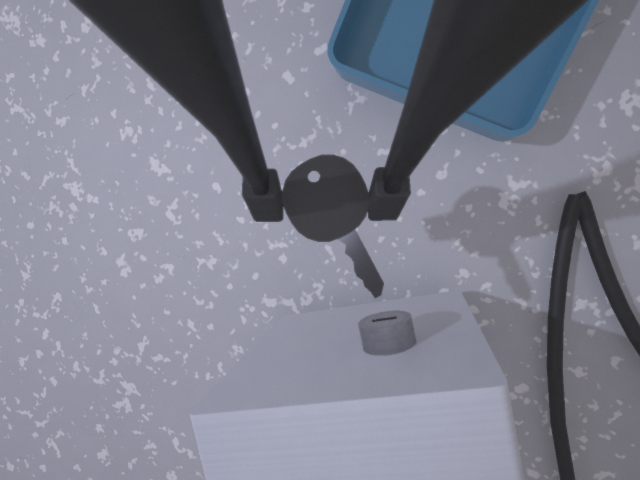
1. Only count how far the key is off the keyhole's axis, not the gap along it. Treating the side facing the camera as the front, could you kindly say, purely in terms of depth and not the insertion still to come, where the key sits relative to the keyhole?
In front of it
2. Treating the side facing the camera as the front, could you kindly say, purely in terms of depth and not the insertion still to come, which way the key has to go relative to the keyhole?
Toward the back
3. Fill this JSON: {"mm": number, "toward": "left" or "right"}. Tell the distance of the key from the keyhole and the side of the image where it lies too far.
{"mm": 0.7, "toward": "left"}
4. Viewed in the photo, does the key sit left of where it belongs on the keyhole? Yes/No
Yes
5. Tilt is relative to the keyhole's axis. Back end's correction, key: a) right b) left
a
